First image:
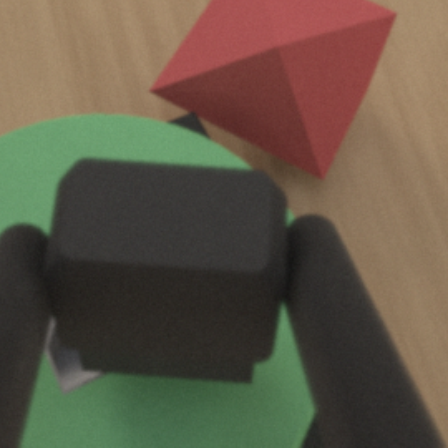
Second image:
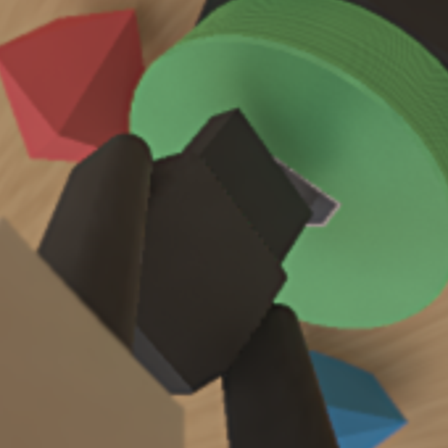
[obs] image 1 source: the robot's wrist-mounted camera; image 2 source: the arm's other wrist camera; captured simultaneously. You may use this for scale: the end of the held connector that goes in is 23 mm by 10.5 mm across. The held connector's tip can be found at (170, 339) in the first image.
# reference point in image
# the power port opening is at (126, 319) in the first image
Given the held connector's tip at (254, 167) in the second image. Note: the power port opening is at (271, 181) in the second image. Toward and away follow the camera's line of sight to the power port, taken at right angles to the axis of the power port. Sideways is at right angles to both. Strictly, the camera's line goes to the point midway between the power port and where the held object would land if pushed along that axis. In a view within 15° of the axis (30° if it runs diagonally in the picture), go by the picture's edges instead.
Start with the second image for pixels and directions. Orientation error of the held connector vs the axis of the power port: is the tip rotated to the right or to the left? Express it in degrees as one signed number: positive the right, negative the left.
-4
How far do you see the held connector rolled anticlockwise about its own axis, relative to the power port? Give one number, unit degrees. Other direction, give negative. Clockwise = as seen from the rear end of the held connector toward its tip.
-31
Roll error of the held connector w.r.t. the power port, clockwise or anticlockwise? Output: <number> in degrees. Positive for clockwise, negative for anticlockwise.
31
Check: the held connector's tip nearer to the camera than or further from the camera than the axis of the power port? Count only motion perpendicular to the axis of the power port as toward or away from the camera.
Nearer
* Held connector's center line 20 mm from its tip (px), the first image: (169, 283)
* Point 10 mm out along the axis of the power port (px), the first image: (127, 290)
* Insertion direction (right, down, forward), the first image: [-0.07, 0.64, 0.76]
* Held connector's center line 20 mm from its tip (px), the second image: (194, 247)
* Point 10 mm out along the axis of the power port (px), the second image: (242, 216)
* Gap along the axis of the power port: 0.56 cm
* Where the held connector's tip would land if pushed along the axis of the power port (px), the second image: (271, 148)
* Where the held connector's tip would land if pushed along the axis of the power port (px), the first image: (168, 355)
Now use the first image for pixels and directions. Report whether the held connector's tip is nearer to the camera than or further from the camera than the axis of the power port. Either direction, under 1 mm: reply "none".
Nearer
